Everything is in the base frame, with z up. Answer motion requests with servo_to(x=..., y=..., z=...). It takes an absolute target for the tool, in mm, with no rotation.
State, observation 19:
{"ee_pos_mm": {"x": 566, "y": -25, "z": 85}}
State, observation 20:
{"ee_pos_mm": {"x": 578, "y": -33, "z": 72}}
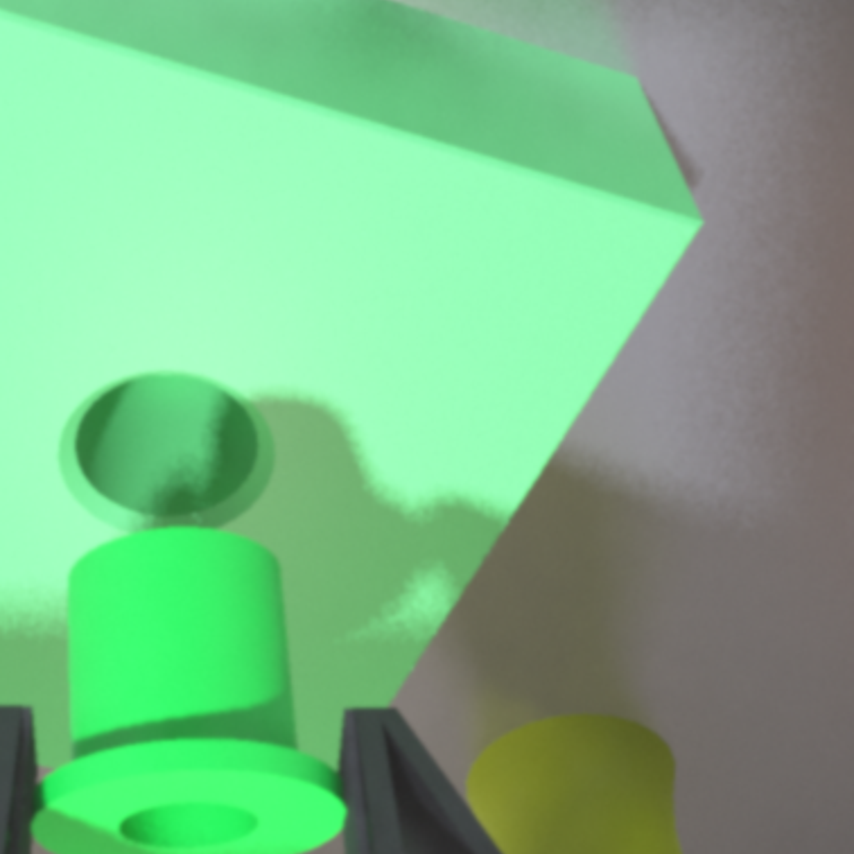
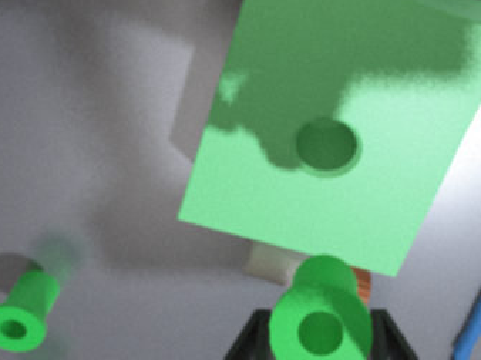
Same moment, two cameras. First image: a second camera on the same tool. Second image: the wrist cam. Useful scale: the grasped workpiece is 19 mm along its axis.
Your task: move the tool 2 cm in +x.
servo_to(x=598, y=-33, z=72)

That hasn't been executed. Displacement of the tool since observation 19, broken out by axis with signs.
{"x": 12, "y": -8, "z": -13}

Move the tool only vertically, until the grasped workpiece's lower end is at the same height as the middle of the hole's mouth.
servo_to(x=578, y=-33, z=39)
